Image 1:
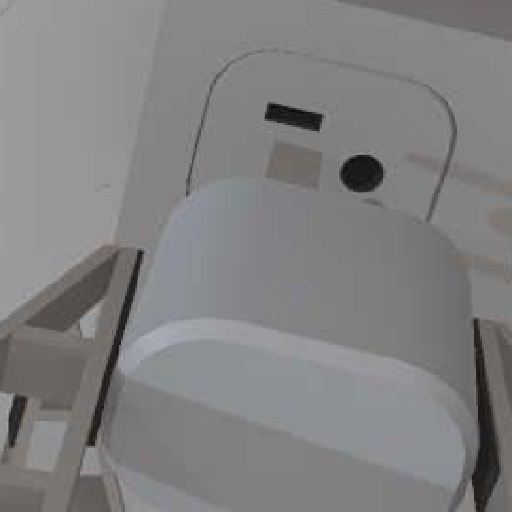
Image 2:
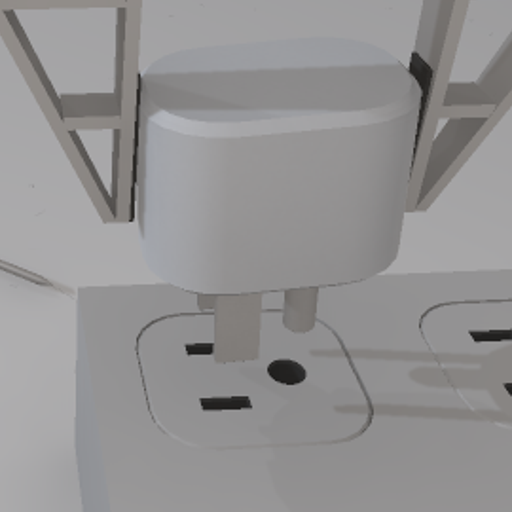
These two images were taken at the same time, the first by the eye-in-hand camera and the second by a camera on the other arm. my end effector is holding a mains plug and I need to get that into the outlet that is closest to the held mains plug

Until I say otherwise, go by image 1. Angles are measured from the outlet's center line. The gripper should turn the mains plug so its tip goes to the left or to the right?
So the tip goes to the left.
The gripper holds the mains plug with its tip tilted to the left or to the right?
The tip is tilted to the right.
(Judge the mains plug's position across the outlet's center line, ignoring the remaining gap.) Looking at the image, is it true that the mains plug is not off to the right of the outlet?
No
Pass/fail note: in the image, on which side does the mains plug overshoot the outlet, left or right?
Right
